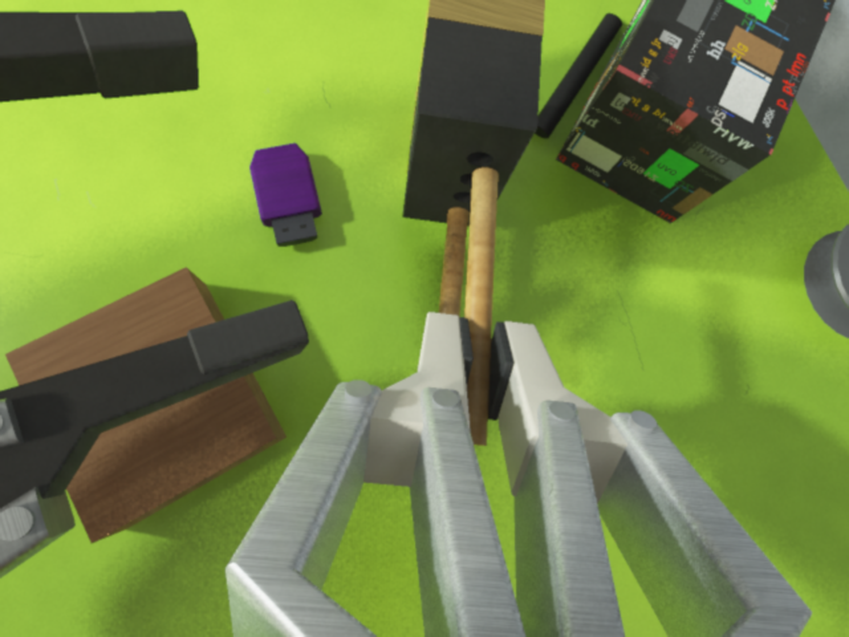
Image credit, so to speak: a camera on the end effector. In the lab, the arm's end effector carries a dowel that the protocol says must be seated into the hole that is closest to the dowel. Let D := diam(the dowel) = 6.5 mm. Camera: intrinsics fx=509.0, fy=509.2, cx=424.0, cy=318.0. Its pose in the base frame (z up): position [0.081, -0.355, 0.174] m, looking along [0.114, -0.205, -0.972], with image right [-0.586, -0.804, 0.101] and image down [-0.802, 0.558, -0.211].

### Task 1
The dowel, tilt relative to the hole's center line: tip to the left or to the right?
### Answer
left

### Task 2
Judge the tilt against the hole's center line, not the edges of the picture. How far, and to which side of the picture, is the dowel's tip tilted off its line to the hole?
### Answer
2° to the left

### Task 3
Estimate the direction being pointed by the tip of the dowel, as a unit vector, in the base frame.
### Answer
[0.76, -0.65, -0.03]

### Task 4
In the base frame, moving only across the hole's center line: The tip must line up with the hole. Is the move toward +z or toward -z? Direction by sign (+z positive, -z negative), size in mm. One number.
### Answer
2.5

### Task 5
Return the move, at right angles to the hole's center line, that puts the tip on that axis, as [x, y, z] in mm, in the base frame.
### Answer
[1.5, 1.6, 2.5]

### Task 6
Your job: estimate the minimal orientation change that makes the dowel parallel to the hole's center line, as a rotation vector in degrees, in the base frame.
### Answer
[-1, -1, -1]

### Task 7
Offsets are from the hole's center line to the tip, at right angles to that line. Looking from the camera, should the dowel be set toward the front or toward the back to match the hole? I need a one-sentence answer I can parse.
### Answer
It should be set toward the front.

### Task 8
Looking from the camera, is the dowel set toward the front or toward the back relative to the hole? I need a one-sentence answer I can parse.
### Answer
It is set toward the back.

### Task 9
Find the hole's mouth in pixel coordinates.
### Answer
[479, 159]

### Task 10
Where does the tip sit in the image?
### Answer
[485, 174]

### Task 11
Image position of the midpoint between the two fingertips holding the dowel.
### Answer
[475, 347]

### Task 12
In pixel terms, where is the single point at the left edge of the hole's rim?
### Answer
[466, 158]

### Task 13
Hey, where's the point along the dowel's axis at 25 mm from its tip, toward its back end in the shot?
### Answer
[480, 266]

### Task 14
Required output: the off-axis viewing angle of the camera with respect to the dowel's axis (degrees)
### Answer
59

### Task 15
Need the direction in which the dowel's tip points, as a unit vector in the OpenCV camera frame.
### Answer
[0.07, -0.96, 0.25]

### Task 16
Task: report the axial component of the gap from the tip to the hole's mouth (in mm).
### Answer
2.6

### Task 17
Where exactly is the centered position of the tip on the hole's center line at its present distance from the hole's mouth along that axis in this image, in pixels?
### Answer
[478, 168]

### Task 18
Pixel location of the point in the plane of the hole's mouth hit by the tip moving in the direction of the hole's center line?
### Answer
[486, 165]

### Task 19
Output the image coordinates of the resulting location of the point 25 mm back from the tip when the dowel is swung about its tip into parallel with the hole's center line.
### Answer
[477, 267]

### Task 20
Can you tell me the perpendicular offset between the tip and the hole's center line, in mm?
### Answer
3.3
